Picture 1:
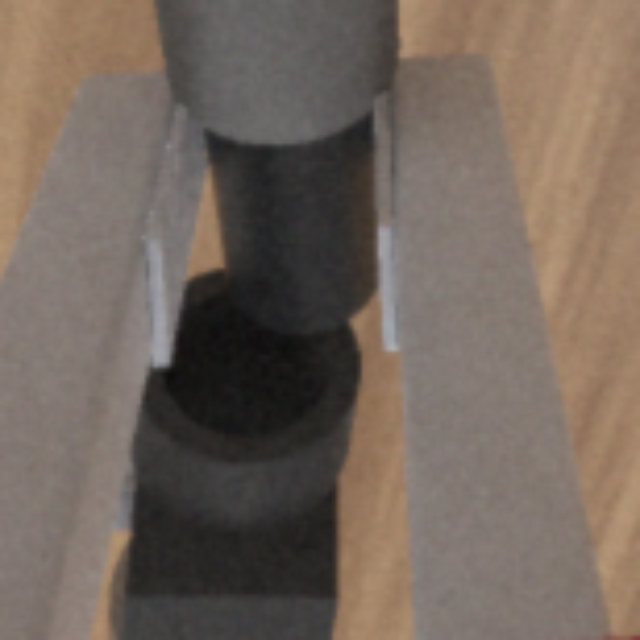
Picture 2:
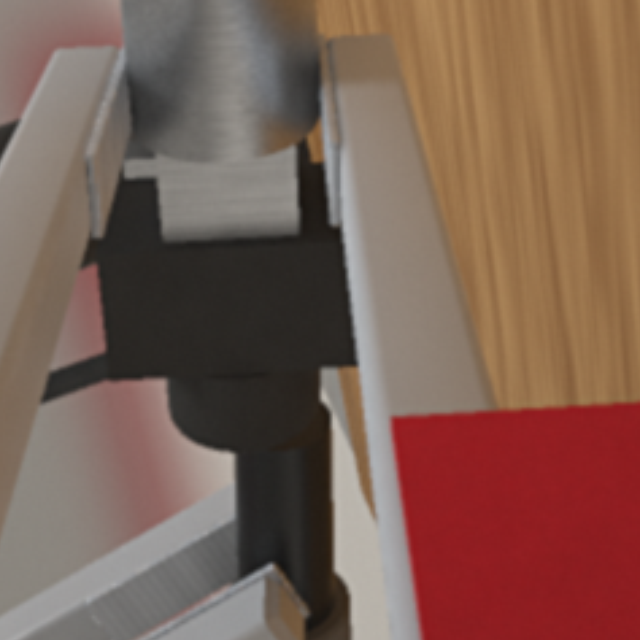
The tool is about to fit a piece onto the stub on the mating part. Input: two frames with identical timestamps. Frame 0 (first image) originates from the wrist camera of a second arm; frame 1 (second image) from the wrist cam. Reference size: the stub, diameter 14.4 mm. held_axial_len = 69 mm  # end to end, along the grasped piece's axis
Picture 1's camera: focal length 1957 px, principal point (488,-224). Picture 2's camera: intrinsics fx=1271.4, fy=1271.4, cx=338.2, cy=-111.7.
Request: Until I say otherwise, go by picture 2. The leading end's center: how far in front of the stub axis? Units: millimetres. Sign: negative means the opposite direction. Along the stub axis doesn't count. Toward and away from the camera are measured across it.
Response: +6
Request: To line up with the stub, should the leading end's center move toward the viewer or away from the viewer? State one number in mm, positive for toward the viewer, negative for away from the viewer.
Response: -6
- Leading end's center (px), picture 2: (245,397)
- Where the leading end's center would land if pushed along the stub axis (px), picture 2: (246,445)
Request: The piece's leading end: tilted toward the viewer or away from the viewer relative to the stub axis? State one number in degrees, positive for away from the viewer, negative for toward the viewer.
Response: +8
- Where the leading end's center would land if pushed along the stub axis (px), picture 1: (240,315)
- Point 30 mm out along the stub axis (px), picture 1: (322,434)
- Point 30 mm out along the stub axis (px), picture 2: (277,225)
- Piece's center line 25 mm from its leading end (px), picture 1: (233,500)
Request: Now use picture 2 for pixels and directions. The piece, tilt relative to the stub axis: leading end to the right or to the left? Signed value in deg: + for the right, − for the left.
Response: +1
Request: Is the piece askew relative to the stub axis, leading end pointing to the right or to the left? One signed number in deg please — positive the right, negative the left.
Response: +1
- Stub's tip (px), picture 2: (282,419)
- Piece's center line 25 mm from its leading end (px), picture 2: (235,242)
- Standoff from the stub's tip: 7 mm
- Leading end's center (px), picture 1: (247,360)
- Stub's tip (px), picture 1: (305,265)
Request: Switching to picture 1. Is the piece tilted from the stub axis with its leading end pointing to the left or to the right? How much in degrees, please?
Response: Right, 8°
